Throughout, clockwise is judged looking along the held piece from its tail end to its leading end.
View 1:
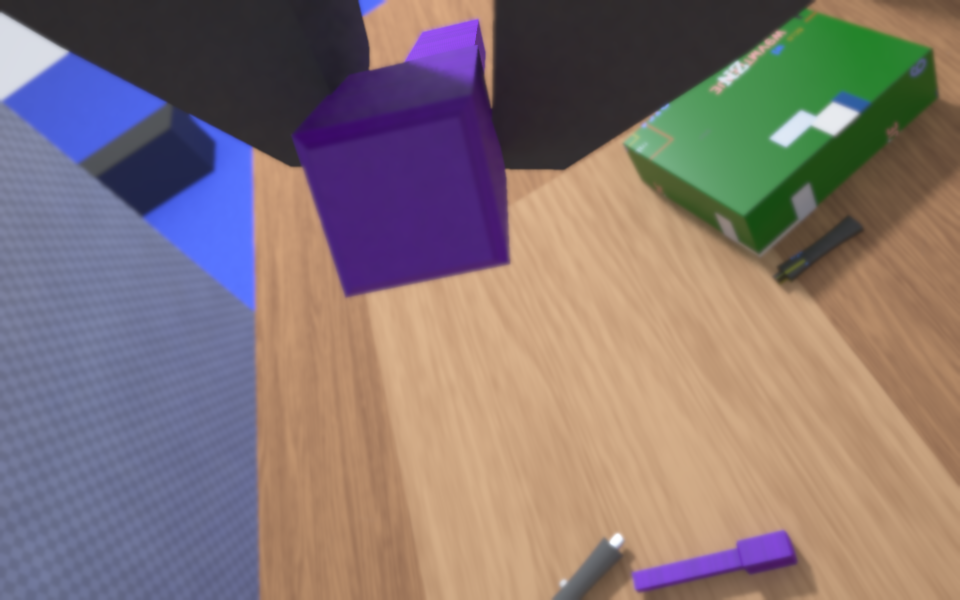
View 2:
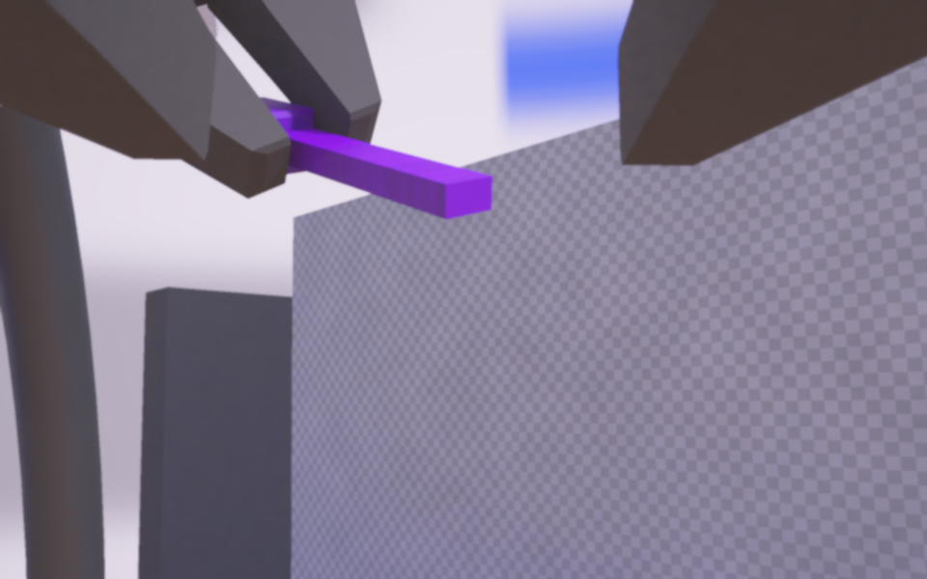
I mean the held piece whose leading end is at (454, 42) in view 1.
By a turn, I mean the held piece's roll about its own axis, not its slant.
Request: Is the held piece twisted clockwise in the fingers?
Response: no

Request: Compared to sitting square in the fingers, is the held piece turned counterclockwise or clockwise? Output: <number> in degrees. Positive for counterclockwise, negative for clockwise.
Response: +13
